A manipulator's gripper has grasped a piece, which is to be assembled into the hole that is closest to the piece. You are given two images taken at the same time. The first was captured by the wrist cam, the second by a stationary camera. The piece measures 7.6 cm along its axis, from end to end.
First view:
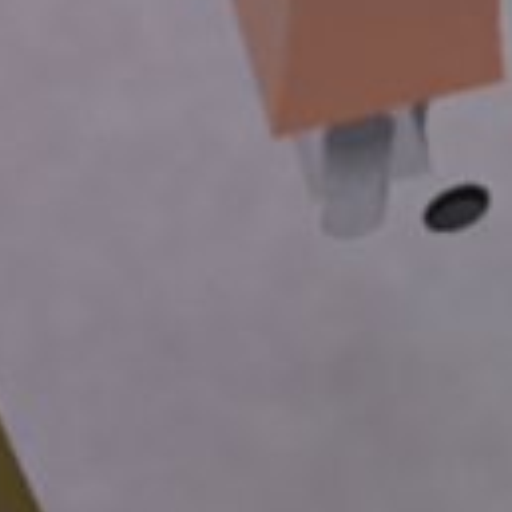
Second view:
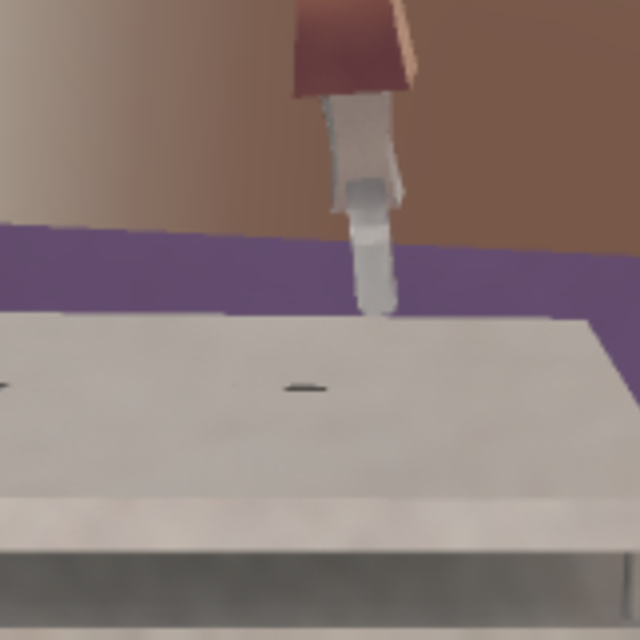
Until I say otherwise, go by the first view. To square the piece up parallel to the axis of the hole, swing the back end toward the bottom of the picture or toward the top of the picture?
Down
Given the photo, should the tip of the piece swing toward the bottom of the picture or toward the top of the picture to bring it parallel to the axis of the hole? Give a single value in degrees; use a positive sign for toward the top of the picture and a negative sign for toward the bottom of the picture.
11.0
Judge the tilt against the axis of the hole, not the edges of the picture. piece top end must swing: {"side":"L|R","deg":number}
{"side":"L","deg":4.1}
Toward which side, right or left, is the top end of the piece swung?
right
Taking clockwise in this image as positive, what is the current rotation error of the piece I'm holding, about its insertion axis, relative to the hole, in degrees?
+9.9°
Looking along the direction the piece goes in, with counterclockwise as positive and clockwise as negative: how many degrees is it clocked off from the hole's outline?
-9.9°
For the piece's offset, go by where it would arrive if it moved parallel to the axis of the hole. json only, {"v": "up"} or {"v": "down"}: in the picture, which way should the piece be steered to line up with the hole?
{"v": "up"}
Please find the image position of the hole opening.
(457, 208)
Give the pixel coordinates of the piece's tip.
(353, 226)
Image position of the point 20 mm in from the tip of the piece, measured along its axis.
(360, 124)
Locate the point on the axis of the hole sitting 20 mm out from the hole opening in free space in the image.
(459, 157)
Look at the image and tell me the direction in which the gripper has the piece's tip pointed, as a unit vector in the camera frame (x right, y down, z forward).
[0.01, 0.33, 0.94]
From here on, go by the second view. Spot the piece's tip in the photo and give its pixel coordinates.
(378, 312)
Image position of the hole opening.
(305, 388)
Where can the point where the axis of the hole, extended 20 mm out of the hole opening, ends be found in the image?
(312, 245)
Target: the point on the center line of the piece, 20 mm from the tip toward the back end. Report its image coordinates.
(364, 175)
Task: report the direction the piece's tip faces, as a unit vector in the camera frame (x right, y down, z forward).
[0.07, 0.98, 0.17]
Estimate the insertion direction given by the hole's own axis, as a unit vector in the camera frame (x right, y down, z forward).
[-0.05, 1.00, 0.00]
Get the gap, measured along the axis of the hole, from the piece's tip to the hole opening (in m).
0.011
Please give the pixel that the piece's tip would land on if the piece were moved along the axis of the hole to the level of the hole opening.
(374, 390)
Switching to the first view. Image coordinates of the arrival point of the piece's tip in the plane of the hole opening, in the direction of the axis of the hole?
(359, 249)
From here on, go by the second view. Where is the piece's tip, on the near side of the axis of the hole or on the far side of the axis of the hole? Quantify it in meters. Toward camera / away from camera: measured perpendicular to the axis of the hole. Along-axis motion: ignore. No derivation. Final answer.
0.000 m
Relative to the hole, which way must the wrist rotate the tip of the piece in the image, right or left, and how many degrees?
Left, 7.9 degrees
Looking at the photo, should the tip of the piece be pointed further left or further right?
It should be pointed further left.
